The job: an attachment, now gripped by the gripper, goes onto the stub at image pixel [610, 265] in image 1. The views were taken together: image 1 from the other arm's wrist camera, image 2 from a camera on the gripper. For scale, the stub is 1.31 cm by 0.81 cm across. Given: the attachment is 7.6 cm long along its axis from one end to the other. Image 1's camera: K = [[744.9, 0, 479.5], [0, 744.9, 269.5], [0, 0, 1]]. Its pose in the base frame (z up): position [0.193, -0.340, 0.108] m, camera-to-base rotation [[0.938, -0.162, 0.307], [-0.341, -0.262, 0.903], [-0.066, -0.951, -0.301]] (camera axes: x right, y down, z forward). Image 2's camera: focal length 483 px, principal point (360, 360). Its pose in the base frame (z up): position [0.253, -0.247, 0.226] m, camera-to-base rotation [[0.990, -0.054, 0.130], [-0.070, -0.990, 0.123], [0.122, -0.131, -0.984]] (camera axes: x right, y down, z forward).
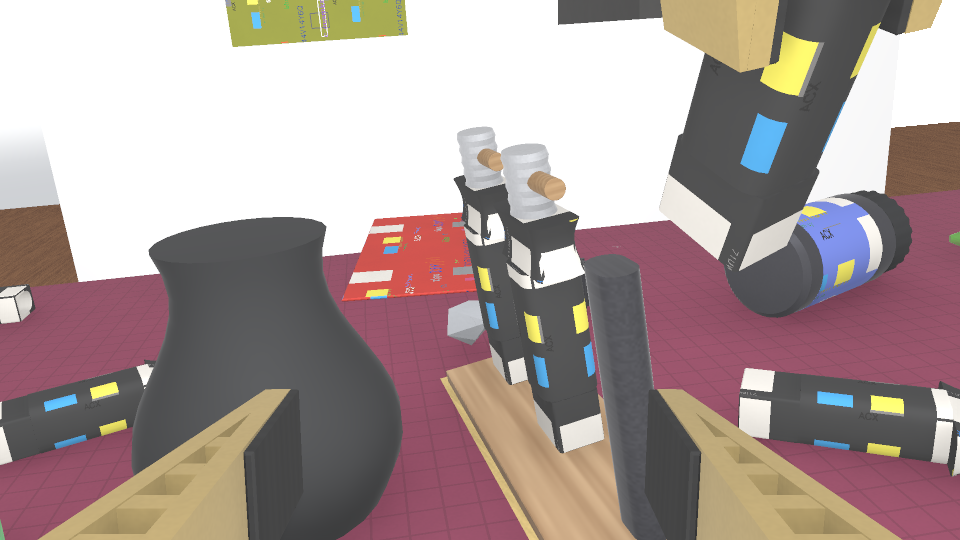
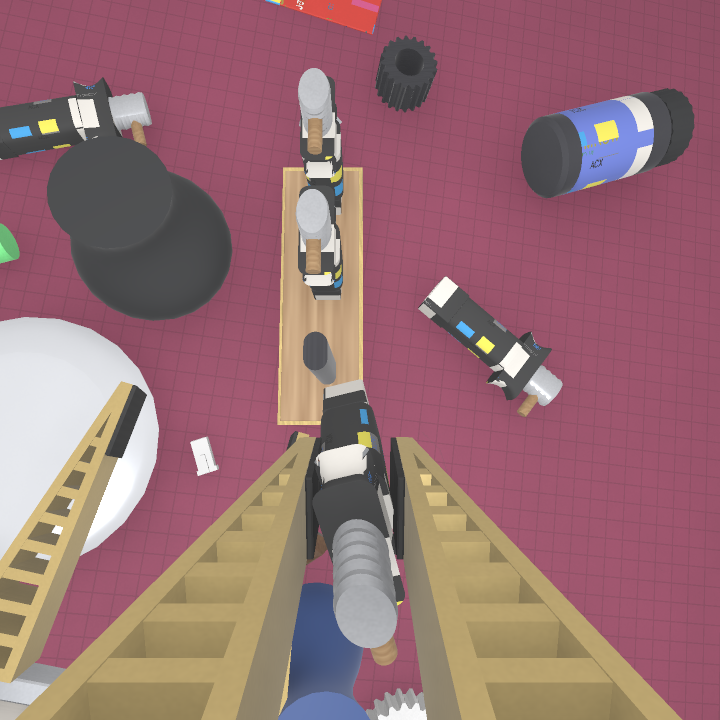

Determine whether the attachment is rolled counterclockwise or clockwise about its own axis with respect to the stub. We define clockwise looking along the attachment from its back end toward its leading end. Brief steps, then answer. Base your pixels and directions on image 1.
Across its leading end, its midline runs from (683, 197) to (761, 259)
Matched to the stub, that would run from (694, 193) to (750, 264)
So it's rolled about 14° counterclockwise
Answer: Counterclockwise
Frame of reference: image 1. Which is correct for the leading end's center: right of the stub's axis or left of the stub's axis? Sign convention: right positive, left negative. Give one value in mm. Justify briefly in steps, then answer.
Leading end at (721, 227), stub at (610, 265)
Gap along the axis ≈ 9.0 mm
Pushed straight on, it lands at (725, 278)
Its miss has a component of 112.0 px right
Scale that way ≈ 5.85 px/mm
Offset = 112.0 / 5.85 = 19.1 mm
Answer: 19.1
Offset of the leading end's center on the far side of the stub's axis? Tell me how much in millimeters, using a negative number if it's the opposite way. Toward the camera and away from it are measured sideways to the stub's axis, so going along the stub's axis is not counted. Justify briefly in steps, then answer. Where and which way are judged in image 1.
Leading end at (721, 227), stub at (610, 265)
Gap along the axis ≈ 9.0 mm
Pushed straight on, it lands at (725, 278)
Its miss has a component of 24.5 px closer to the camera
Scale that way ≈ 2.07 px/mm
Offset = 24.5 / 2.07 = 11.8 mm
Answer: -11.8
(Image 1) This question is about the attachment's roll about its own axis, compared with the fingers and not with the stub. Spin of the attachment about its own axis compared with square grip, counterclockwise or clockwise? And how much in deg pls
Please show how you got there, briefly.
Across its leading end, its midline runs from (683, 197) to (761, 259)
Square in the fingers, that would run from (693, 193) to (751, 263)
So it's rolled about 14° counterclockwise
Answer: 14 degrees counterclockwise
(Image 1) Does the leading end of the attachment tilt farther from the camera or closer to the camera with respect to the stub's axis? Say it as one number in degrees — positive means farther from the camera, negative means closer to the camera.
25
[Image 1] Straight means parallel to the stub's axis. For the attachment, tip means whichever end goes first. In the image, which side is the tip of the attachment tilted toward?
Left
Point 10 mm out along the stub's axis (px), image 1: (604, 214)
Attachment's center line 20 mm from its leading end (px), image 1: (757, 124)
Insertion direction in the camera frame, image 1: [0.18, 0.93, 0.33]
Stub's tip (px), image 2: (315, 350)
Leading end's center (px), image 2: (349, 407)
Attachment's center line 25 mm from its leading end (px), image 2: (352, 451)
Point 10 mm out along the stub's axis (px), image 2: (312, 346)
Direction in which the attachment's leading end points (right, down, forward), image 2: [-0.06, -0.36, 0.93]
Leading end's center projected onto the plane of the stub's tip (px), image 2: (349, 408)
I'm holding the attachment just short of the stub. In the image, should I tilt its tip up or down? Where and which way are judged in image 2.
Down
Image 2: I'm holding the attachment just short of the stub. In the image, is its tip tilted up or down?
Up
